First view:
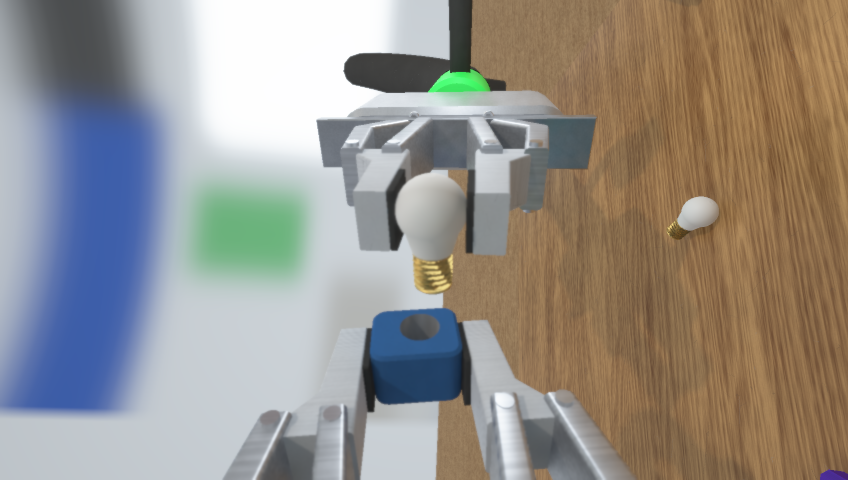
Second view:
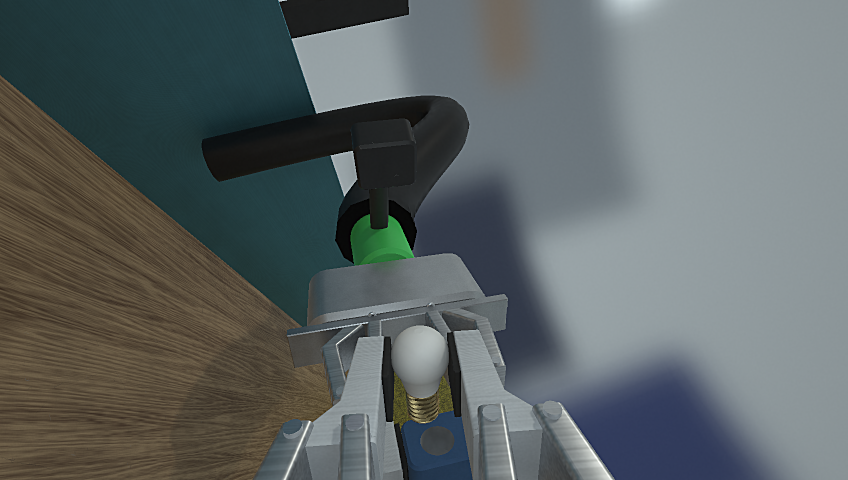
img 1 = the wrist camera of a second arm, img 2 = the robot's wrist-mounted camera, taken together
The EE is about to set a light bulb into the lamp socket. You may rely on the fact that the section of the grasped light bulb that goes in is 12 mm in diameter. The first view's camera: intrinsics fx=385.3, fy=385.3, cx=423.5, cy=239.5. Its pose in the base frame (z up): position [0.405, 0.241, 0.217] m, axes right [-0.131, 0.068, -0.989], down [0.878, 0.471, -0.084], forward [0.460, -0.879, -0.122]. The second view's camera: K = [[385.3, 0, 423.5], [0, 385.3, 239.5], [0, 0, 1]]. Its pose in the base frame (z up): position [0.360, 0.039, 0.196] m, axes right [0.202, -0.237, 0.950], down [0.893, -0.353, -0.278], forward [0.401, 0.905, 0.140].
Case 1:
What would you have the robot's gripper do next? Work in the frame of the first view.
Shift the light bulb 5 mm to the left and 1 mm nearer to the camera. Then guide it straight in.
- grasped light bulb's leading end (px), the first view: (433, 283)
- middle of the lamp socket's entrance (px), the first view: (419, 326)
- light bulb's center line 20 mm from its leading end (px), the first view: (431, 225)
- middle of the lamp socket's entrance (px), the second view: (437, 440)
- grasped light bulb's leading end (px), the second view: (423, 411)
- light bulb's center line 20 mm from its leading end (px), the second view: (420, 367)
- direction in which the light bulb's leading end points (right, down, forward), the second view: [0.04, 0.93, 0.37]
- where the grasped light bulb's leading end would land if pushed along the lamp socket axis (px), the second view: (425, 443)
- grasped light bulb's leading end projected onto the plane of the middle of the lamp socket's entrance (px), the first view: (434, 324)
